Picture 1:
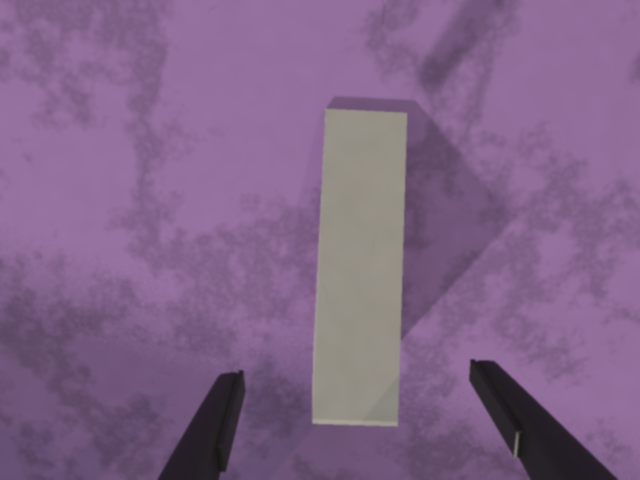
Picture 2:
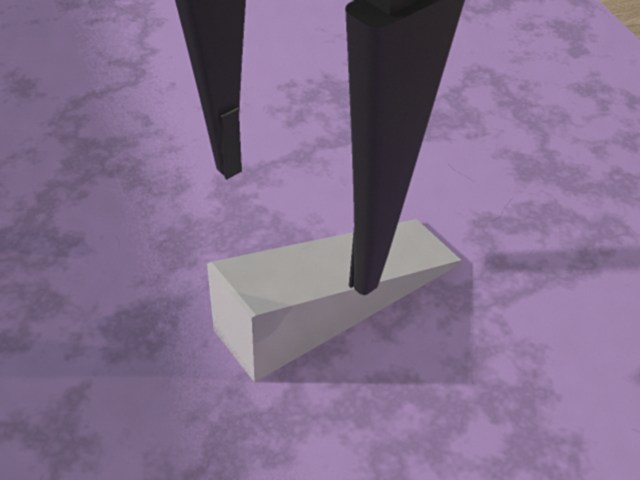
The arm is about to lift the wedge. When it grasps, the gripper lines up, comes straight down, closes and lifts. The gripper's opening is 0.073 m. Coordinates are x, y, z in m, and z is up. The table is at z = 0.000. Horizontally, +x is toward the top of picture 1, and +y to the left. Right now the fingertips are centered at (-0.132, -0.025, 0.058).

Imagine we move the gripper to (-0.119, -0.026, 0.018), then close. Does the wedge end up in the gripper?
Yes

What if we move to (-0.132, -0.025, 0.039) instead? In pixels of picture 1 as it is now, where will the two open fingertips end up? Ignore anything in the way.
(253, 349) and (451, 339)

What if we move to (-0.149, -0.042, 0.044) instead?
(300, 396) and (498, 387)
